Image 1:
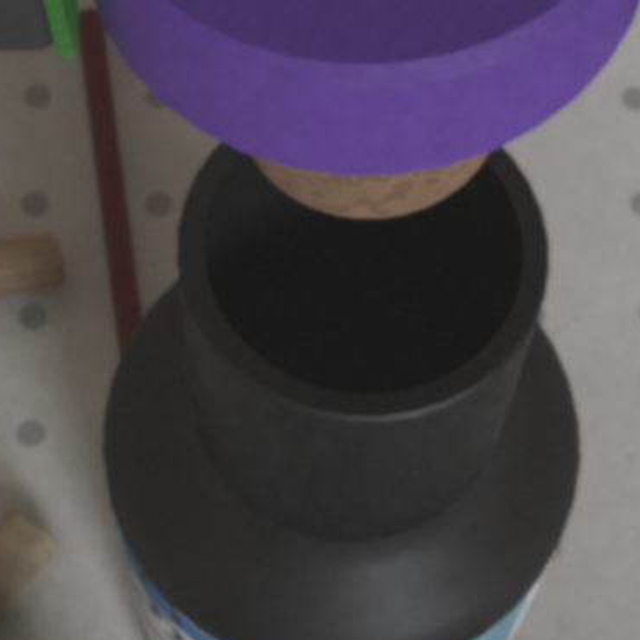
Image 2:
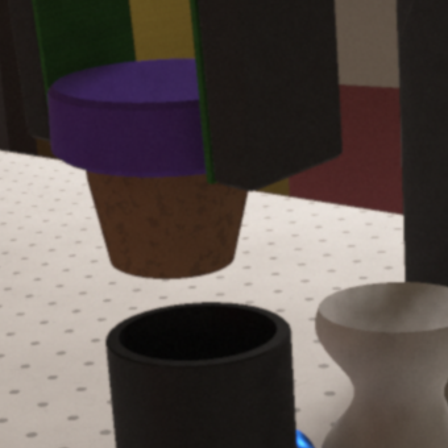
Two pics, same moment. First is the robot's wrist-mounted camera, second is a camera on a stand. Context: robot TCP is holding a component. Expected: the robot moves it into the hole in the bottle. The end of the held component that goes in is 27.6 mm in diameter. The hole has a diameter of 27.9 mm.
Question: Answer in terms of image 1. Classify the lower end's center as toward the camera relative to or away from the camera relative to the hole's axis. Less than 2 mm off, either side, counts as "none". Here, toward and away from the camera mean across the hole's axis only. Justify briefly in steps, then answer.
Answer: Image 1: lower end at (369, 98), hole at (364, 246)
Image 2: lower end at (171, 257), hole at (197, 331)
Let g be the gap along the axis, d the offset away from image 1's camera, and s the offset to the right in image 1
s ≈ -0.9 mm
In image 1 it looks 11.4 mm out along the axis: 0.49 g + 0.87 d + 0.01 s = 11.4
In image 2 it looks 12.8 mm out along the axis: 0.94 g - 0.2 d + 0.28 s = 12.8
Solving: g = 14.9 mm, d = 4.7 mm
Final answer: Away
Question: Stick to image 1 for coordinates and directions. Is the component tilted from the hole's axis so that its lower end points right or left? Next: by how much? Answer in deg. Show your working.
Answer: Lower end at (369, 98)
10 mm back along its center line: (368, 19)
If it were straight, that would be at (377, 19)
The difference has a component of 8.8 px left
At about 13.59 px/mm, that's 8.8 / 13.59 = 0.6 mm
Its top leans asin(0.6 / 10) = 3° that way, so its lower end points right
Final answer: Right, 3°
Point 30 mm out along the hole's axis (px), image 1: (388, 32)
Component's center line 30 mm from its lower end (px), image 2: (165, 84)
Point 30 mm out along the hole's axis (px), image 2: (184, 165)
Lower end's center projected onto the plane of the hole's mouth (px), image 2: (178, 339)
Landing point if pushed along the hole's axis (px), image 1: (359, 198)
